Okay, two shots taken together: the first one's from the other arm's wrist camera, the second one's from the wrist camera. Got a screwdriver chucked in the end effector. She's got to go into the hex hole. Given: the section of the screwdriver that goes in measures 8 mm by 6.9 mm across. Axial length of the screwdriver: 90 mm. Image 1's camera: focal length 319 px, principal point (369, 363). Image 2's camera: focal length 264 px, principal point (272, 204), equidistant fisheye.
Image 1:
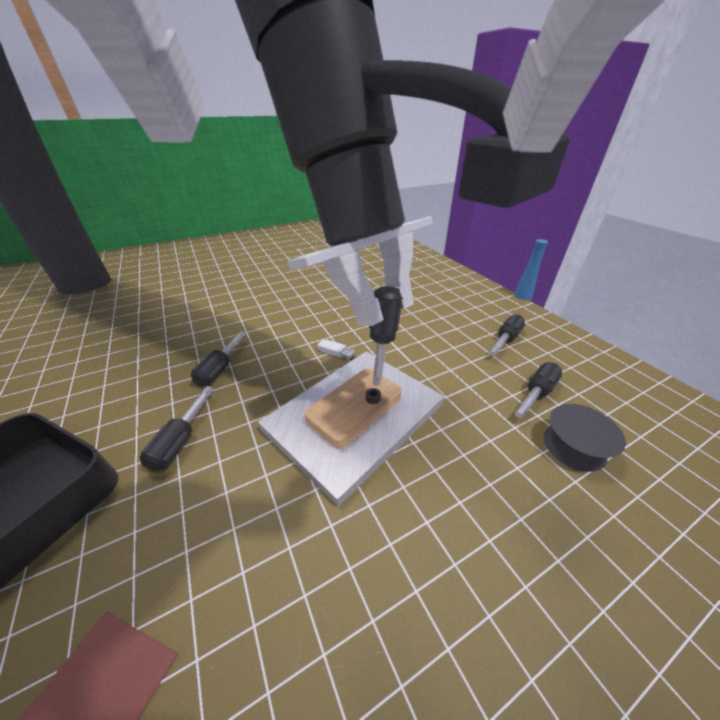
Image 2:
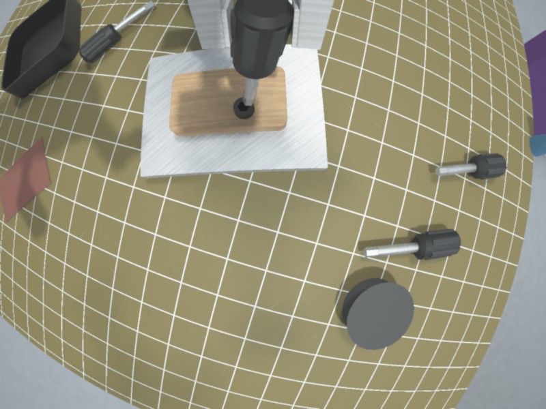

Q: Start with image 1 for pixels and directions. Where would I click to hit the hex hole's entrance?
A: (373, 393)

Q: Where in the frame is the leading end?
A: (376, 384)

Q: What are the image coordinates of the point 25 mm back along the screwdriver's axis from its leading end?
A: (379, 361)

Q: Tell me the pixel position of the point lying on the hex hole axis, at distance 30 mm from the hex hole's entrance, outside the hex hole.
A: (373, 368)

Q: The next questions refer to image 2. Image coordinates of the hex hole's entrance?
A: (243, 106)

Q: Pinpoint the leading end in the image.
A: (248, 101)

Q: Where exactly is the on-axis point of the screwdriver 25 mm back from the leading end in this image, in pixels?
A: (251, 83)

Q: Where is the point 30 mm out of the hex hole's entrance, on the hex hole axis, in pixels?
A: (238, 87)

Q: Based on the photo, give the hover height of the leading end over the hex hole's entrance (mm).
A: 9.0

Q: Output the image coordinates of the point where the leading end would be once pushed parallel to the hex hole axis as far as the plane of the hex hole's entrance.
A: (249, 106)

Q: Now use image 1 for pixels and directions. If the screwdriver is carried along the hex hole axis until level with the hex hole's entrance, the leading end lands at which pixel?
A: (376, 391)

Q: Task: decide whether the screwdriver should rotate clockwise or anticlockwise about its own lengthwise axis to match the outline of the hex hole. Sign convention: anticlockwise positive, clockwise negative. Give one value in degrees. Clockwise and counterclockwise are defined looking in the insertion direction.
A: 3.2

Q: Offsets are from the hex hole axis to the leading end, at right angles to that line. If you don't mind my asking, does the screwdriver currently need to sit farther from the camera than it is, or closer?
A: closer

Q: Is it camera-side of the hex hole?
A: No.

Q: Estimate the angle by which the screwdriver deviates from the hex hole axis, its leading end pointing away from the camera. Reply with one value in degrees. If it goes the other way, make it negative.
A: -6.8

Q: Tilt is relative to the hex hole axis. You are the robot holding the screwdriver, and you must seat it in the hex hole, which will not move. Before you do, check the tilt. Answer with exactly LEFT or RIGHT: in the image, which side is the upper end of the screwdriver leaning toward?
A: RIGHT

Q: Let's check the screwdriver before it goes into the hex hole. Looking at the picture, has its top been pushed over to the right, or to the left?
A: Right
